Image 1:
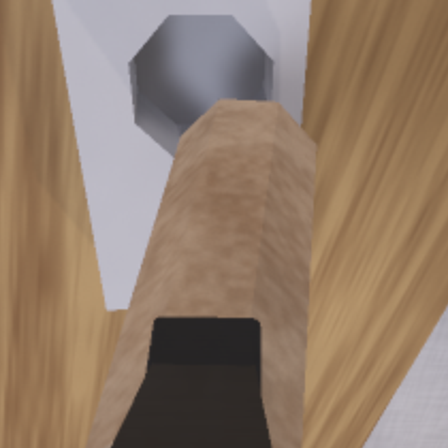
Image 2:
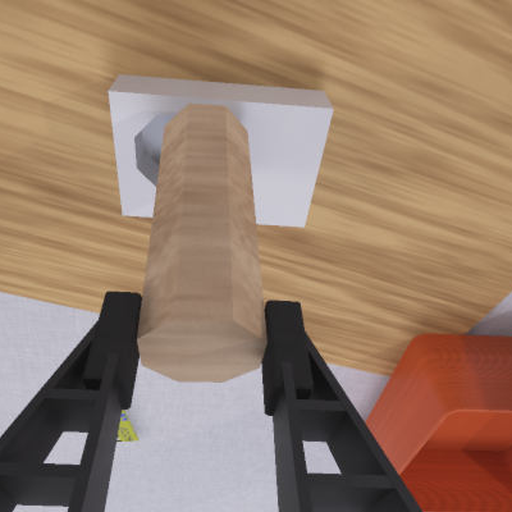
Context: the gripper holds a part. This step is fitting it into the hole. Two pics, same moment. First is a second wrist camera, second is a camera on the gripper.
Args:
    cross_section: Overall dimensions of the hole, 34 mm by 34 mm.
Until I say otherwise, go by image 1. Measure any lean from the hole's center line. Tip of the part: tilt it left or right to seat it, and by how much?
Left by 10°

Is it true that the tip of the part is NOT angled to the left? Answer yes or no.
yes

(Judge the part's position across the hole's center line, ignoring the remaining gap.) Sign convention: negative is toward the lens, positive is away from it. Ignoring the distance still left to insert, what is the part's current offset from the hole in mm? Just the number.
15

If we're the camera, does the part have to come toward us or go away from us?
toward us

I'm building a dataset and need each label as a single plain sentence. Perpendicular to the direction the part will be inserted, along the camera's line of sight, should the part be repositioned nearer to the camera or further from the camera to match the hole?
It should be repositioned nearer to the camera.

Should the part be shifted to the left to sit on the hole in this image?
Yes
